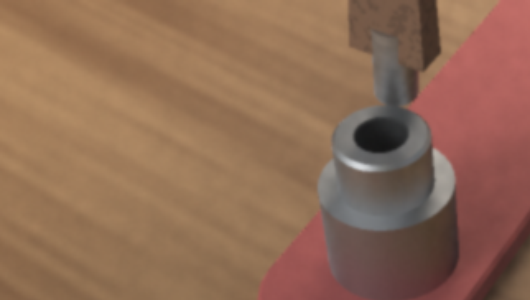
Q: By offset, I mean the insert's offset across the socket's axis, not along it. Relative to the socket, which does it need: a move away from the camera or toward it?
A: toward

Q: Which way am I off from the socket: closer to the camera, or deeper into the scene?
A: Deeper into the scene.

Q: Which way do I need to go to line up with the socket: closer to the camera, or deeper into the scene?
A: Closer to the camera.

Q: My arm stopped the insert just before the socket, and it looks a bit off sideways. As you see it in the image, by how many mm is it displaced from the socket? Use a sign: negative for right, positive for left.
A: -1.9 mm

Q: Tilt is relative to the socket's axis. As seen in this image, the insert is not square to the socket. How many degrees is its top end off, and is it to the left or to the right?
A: 2 degrees, to the right

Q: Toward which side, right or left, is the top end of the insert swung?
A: right

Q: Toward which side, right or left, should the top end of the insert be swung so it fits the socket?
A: left
